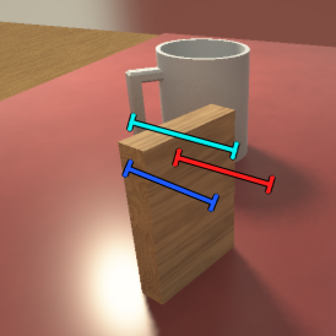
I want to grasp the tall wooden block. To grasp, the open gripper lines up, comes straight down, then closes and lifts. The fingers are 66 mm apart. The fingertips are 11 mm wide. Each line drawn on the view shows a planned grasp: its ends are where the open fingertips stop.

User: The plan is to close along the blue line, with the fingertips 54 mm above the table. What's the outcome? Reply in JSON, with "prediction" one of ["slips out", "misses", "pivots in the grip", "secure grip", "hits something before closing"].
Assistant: {"prediction": "secure grip"}
